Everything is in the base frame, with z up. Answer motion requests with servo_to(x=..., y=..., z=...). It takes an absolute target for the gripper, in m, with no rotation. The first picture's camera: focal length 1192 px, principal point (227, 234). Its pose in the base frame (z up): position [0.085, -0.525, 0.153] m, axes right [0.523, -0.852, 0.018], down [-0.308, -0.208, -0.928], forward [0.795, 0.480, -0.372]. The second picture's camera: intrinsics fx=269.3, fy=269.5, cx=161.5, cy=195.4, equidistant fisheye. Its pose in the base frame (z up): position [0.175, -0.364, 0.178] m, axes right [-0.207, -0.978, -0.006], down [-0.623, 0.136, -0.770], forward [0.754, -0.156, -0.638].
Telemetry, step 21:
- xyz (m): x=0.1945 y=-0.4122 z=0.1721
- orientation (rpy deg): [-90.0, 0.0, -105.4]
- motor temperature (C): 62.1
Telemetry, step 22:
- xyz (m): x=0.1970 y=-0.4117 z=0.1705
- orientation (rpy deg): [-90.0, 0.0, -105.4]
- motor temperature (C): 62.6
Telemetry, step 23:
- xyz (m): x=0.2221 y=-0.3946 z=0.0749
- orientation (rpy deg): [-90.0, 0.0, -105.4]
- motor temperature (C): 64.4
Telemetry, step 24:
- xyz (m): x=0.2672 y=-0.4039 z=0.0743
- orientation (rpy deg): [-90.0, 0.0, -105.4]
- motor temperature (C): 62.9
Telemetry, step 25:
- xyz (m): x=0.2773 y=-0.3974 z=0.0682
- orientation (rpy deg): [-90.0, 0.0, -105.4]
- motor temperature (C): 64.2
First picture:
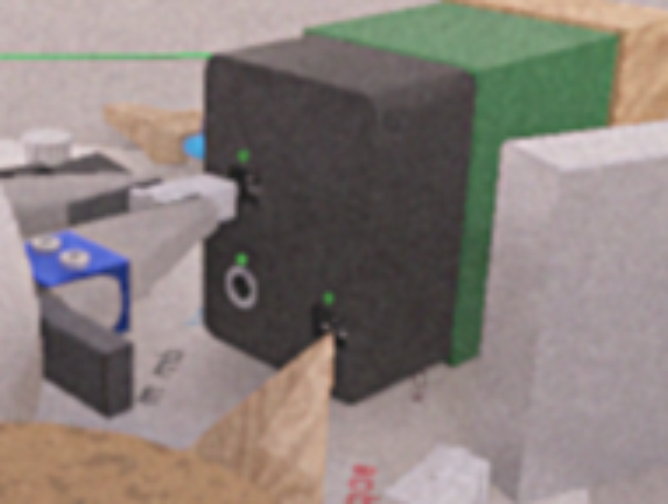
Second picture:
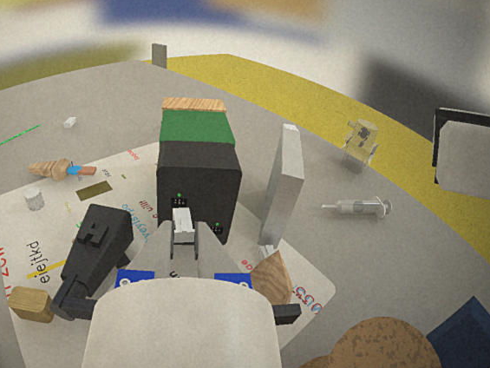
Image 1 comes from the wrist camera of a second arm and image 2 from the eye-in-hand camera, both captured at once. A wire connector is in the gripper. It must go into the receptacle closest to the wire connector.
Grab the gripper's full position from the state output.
x=0.2773 y=-0.3974 z=0.0682

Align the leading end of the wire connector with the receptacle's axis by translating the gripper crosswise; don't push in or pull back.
servo_to(x=0.2777, y=-0.3961, z=0.0682)

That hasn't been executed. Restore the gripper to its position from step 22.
servo_to(x=0.1970, y=-0.4117, z=0.1705)
